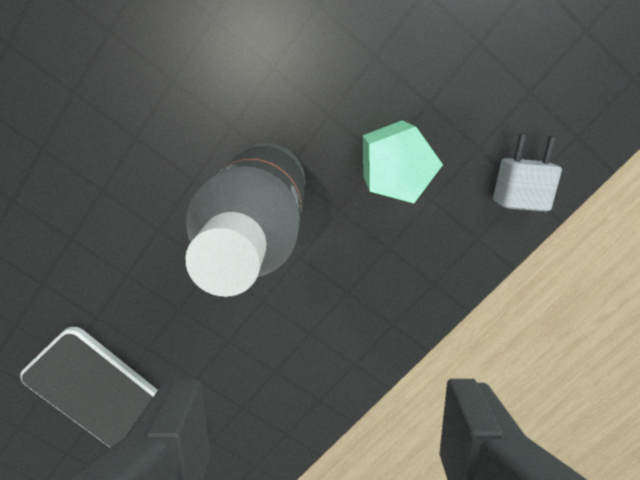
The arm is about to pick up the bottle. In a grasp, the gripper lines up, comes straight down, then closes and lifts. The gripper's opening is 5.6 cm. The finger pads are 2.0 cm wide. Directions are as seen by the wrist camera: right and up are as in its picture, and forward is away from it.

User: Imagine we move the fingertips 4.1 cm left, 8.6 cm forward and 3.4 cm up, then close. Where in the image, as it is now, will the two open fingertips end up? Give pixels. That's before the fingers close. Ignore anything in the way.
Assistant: [162, 260] and [291, 259]

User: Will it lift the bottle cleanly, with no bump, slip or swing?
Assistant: Yes
